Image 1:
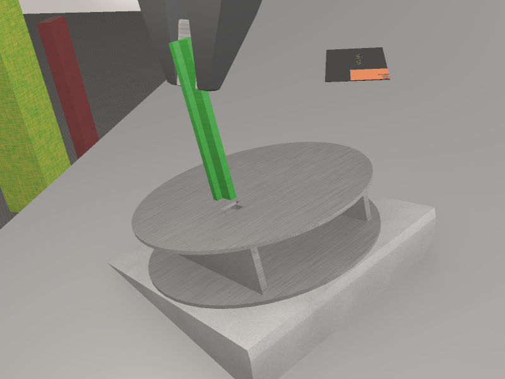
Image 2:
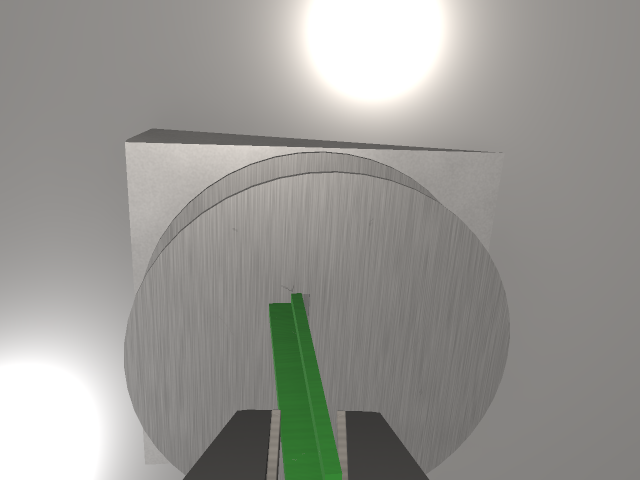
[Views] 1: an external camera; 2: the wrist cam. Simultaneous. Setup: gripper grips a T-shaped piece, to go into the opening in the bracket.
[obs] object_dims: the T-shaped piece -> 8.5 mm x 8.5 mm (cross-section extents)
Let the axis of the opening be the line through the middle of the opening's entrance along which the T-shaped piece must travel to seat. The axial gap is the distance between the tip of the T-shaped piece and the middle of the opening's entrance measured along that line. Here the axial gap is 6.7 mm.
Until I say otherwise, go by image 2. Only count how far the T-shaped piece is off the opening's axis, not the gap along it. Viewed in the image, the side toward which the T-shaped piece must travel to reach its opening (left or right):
Right
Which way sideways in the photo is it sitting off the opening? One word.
left
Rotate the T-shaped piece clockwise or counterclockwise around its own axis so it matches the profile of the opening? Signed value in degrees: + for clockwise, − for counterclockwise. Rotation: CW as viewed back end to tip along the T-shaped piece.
1
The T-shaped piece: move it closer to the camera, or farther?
Farther
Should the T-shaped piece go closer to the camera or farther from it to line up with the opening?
Farther
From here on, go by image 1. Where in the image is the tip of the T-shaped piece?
[227, 197]
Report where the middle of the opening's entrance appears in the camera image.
[234, 206]
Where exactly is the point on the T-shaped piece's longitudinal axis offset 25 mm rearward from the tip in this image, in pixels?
[212, 140]
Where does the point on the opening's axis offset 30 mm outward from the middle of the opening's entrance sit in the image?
[216, 141]
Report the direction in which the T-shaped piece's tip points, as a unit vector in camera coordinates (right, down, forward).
[0.23, 0.90, 0.38]
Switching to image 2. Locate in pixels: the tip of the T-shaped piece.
[285, 308]
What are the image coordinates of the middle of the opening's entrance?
[293, 308]
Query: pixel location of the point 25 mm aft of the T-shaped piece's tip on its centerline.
[293, 359]
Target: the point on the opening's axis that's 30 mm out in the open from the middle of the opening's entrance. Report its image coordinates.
[304, 368]
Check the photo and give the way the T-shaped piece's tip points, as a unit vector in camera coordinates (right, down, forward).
[-0.13, -0.35, 0.93]
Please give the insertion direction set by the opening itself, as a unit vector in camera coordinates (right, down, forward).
[-0.13, -0.35, 0.93]
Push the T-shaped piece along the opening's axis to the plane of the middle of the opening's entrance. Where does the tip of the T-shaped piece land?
[283, 296]
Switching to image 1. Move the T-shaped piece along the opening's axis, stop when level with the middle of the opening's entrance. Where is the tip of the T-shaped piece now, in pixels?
[231, 211]
